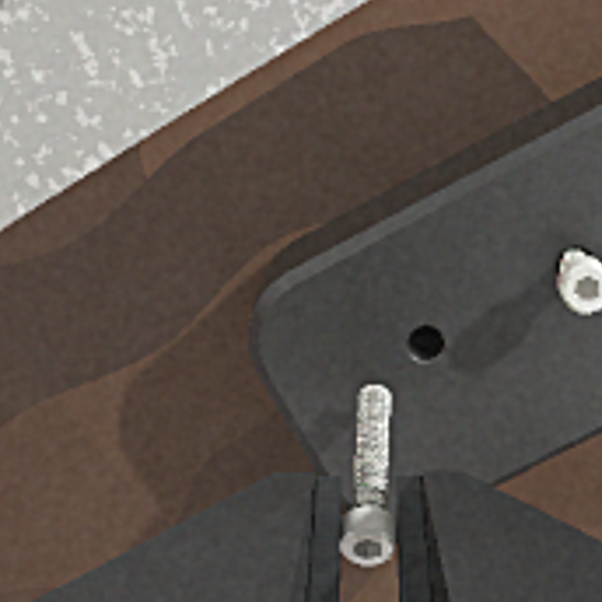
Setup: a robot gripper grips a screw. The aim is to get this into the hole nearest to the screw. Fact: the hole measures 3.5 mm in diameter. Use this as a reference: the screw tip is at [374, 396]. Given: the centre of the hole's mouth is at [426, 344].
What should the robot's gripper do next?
Tilt the screw's back end 4° to the right and 20° nearer to the camera, pivoting on its tip. Shift the screw 0.5 cm to the right and 0.4 cm nearer to the camera. Then slide it straight in.
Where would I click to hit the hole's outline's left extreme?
[408, 345]
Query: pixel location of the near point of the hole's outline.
[424, 327]
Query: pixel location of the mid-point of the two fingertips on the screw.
[368, 496]
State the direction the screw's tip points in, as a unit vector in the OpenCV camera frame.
[0.04, -0.60, 0.80]
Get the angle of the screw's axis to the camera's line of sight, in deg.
41
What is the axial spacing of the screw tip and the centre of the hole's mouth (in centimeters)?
0.3
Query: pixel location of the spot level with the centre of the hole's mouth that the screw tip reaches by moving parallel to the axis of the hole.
[374, 385]
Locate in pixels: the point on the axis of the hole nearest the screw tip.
[427, 353]
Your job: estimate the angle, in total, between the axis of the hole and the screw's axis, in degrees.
21
